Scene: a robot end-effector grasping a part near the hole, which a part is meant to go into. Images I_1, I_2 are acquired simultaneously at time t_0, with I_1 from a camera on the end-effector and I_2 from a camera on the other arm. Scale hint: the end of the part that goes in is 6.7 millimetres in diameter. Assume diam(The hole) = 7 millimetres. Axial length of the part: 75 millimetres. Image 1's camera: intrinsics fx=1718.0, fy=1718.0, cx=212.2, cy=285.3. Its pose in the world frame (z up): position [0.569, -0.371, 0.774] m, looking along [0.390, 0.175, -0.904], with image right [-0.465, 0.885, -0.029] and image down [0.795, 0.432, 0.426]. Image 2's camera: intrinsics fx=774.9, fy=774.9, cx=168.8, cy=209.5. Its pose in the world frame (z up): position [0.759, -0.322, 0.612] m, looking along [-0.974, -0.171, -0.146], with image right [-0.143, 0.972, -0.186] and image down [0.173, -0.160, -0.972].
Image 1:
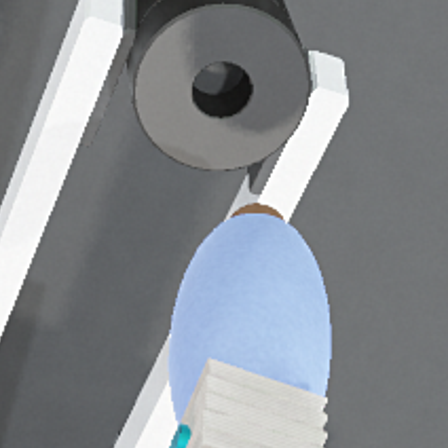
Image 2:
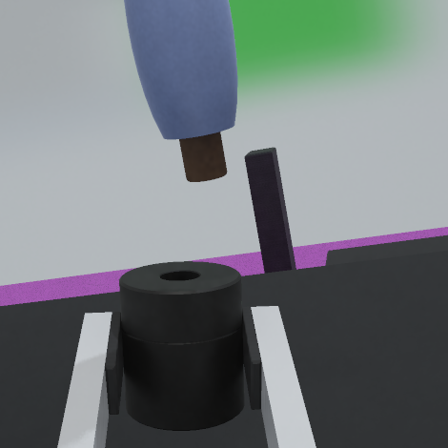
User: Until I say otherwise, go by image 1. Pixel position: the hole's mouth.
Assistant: (222, 91)
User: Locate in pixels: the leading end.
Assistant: (257, 228)
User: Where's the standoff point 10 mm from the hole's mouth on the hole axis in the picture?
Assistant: (231, 125)
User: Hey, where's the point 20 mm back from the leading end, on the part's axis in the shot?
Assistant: (251, 319)
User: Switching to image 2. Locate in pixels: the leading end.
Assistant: (207, 177)
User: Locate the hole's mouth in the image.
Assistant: (179, 275)
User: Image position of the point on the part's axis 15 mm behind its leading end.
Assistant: (190, 84)
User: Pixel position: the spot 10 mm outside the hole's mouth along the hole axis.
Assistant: (177, 218)
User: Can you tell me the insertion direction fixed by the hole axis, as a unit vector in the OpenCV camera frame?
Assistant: [0.04, 0.98, 0.17]
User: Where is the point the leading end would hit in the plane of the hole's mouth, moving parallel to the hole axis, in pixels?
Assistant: (210, 286)
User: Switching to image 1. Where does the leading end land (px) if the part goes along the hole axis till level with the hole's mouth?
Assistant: (238, 160)
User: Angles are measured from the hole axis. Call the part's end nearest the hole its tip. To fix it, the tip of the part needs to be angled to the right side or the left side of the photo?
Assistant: It needs to be angled to the left side.
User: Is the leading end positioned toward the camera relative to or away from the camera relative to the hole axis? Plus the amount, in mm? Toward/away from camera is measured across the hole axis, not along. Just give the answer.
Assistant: 9.3 mm away
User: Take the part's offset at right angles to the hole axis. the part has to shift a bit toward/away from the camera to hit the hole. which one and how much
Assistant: toward, 9.3 mm
